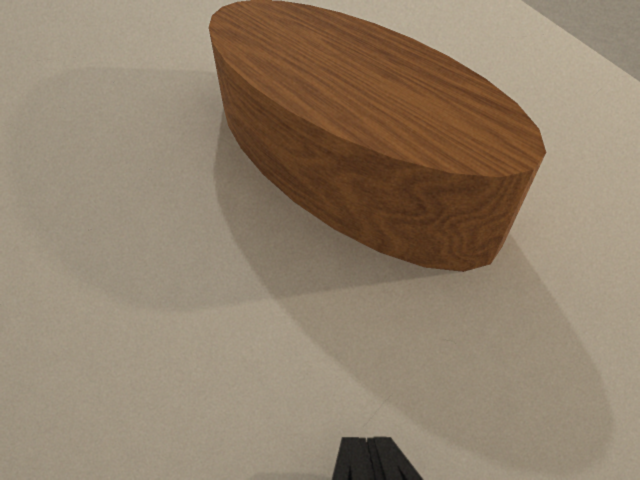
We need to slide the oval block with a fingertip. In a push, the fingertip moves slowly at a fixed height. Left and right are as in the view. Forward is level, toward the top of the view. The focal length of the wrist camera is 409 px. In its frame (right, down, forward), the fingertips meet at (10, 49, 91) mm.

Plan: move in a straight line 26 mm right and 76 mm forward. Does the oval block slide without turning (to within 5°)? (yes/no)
no

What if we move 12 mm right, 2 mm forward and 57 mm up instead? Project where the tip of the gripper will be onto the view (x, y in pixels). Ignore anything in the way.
(501, 304)

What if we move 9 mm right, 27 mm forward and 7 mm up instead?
(397, 337)
